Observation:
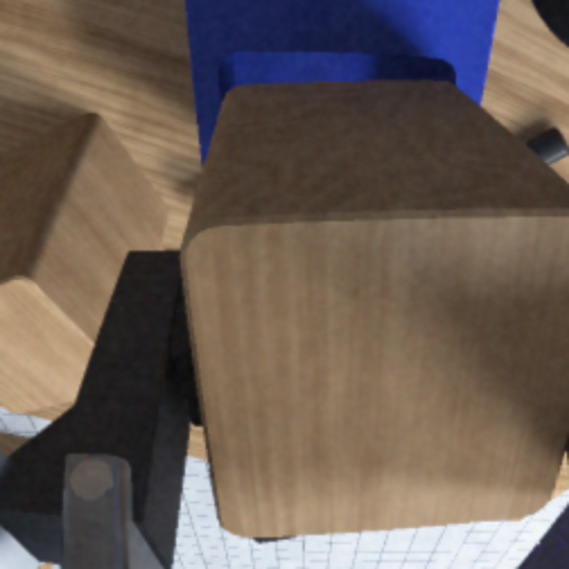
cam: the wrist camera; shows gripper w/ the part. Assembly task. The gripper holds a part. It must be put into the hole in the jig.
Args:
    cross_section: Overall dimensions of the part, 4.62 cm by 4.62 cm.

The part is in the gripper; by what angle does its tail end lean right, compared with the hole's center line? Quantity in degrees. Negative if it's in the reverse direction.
+5

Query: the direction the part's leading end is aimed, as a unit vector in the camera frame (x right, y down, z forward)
[-0.06, -0.51, 0.86]

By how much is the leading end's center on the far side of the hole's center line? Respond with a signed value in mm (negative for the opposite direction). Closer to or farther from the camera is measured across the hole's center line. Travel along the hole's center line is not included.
+1

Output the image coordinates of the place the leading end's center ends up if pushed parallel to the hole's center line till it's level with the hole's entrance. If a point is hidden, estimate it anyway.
x=343, y=153

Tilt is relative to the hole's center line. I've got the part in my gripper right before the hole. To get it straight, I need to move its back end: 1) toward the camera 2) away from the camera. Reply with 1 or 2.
2

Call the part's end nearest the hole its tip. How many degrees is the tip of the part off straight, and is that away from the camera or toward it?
19°, away from the camera

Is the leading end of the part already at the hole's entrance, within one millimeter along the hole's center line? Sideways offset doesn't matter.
No

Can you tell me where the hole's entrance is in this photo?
x=334, y=150

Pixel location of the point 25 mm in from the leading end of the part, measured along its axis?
x=358, y=245

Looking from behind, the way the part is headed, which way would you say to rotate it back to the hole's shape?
Clockwise.

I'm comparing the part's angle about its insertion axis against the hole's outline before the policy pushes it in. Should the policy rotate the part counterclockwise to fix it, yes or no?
No.

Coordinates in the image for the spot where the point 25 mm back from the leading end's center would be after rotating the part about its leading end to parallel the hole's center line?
x=346, y=283

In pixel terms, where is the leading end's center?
x=344, y=193

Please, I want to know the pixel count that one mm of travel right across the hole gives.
4.7

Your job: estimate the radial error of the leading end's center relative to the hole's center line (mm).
2

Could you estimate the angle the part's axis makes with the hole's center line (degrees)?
19
